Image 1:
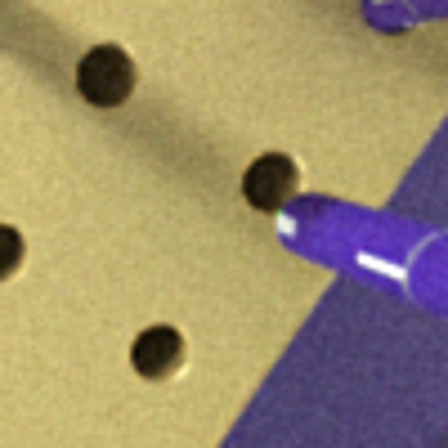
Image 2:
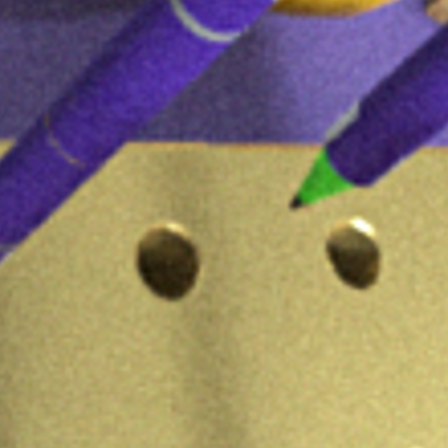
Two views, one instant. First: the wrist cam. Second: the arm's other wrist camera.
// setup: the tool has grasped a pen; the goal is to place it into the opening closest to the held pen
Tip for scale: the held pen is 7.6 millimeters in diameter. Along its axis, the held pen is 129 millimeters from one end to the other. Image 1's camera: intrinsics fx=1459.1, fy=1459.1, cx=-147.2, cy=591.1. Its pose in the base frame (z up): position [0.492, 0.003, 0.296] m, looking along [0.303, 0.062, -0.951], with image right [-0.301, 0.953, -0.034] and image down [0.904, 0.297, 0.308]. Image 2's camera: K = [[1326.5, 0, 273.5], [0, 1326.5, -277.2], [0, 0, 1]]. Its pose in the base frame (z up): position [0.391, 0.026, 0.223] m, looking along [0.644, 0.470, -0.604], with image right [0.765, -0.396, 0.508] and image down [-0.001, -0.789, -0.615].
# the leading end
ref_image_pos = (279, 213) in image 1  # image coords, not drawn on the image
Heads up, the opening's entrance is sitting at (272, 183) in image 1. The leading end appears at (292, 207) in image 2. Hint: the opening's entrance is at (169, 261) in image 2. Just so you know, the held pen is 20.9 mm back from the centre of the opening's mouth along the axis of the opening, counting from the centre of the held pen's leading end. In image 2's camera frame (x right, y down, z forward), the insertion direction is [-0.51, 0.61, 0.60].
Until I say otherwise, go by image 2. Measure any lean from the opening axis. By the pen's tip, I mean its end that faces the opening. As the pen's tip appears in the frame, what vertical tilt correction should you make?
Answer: Tip tilted up

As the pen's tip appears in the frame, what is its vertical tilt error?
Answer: Tip tilted down

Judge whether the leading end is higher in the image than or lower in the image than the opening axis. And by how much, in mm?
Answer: lower, 3.7 mm

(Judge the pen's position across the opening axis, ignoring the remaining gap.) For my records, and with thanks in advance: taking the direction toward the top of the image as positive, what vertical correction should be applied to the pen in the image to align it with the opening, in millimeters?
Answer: +3.7 mm

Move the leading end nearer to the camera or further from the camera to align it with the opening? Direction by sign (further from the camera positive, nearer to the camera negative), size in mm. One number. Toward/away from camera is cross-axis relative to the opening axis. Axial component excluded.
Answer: -3.0

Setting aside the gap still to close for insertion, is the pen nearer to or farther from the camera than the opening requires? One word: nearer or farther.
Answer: farther

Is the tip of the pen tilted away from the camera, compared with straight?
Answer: No

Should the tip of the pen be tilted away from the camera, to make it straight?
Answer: Yes
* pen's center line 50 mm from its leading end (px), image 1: (422, 264)
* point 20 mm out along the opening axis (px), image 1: (310, 189)
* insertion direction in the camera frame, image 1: [0.03, -0.31, 0.95]
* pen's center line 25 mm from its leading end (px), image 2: (418, 98)
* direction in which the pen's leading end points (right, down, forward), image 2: [-0.51, 0.65, 0.57]
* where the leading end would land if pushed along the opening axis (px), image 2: (203, 274)
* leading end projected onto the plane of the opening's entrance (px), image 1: (244, 204)

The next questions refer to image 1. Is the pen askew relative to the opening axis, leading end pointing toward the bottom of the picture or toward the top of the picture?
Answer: up

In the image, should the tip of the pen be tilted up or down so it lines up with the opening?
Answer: down
